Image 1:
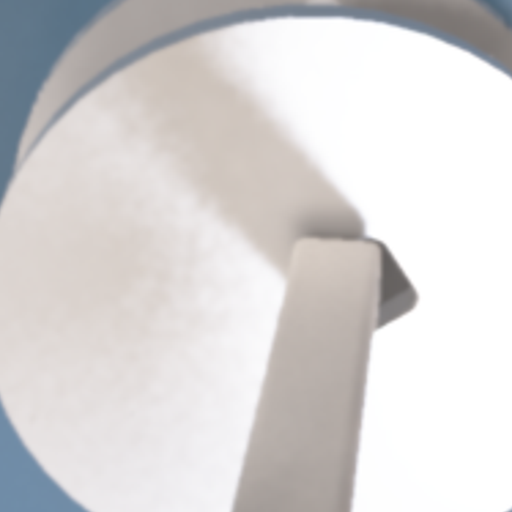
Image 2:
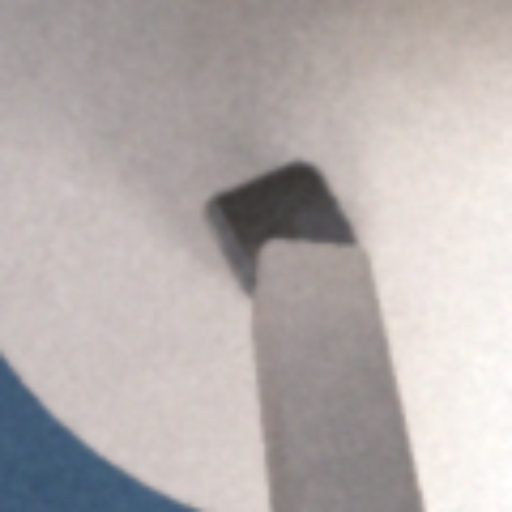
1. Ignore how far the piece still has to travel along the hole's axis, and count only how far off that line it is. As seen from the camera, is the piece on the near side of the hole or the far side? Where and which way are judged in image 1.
near
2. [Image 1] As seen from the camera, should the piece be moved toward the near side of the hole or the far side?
far
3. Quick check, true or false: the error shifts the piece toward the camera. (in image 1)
True
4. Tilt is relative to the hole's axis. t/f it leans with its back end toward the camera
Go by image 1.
true
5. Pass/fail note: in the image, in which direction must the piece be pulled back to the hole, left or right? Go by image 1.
Right
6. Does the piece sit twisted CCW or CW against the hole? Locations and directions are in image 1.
It sits twisted 33° CW.
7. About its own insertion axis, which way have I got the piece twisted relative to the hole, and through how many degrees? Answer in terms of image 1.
Clockwise, through 33 degrees.
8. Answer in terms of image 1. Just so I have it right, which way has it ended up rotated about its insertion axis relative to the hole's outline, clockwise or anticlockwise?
Clockwise
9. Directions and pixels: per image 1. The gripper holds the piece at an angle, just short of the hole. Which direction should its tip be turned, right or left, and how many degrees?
Left, 8 degrees
